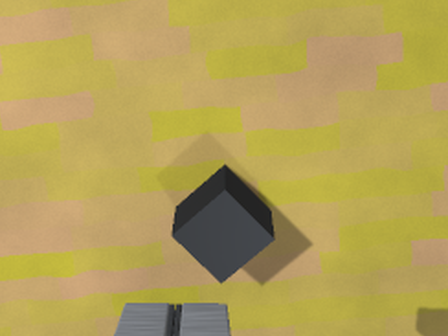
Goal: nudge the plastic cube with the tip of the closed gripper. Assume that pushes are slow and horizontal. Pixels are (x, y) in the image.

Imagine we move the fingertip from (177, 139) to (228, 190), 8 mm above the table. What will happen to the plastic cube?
It slides, and turns clockwise by about 35° (seen from above).
